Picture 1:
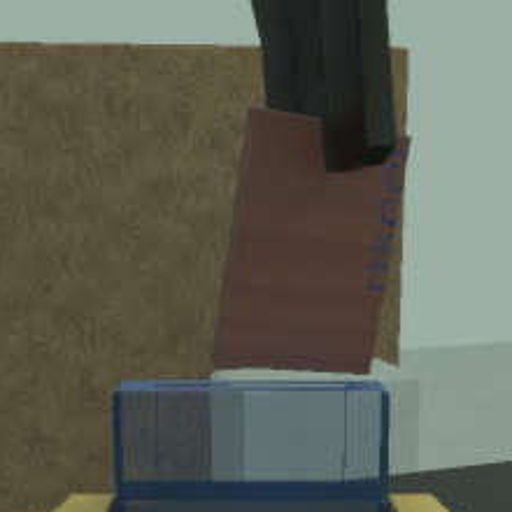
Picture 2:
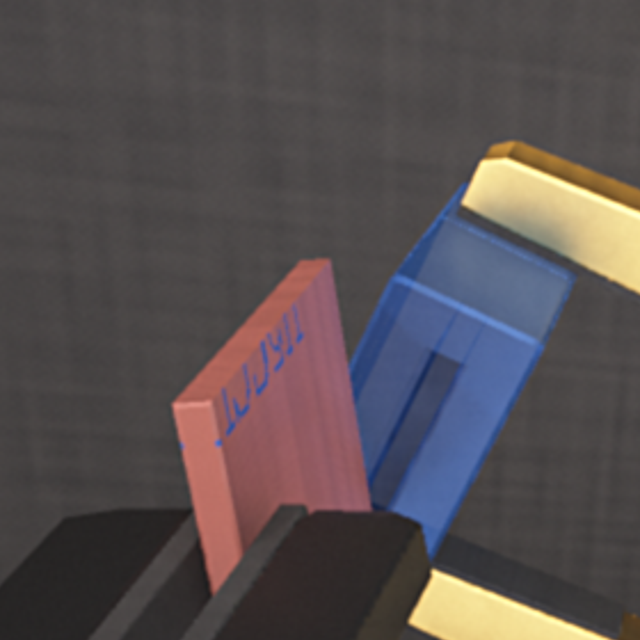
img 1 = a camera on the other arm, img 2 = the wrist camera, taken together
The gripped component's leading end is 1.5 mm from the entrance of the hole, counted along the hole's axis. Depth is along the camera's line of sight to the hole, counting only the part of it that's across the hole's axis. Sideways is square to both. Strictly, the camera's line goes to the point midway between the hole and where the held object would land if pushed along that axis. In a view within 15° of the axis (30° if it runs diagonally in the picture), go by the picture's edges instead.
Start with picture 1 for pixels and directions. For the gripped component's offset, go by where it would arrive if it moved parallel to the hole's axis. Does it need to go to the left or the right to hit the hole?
left

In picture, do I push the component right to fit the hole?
No

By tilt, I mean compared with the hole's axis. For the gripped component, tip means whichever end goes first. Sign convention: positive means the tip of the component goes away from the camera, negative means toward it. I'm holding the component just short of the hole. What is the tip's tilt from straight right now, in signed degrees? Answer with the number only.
2.7

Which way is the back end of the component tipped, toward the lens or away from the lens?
Toward the lens

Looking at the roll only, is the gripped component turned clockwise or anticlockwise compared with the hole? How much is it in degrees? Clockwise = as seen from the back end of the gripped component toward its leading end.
30.9° anticlockwise

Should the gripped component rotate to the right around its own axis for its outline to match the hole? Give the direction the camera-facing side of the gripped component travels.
No

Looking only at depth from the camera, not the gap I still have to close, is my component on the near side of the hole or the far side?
It's on the far side.

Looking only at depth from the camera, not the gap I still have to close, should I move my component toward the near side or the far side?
Toward the near side.

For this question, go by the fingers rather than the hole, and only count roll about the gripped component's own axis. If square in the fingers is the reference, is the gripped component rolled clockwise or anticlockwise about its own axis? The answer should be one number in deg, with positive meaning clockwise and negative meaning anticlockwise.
-0.9

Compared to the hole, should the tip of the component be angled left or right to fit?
Right.
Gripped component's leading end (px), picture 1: [292, 369]
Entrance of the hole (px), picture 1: [251, 385]
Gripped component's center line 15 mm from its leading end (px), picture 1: [310, 256]
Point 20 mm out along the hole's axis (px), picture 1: [251, 227]
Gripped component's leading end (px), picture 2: [340, 403]
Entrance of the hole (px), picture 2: [386, 475]
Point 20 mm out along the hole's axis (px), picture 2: [305, 614]
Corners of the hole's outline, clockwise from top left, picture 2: [429, 354], [458, 368], [346, 588], [318, 577]
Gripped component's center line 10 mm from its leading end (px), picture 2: [312, 450]
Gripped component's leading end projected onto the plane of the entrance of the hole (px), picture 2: [346, 395]
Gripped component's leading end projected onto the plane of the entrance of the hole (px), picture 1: [292, 380]
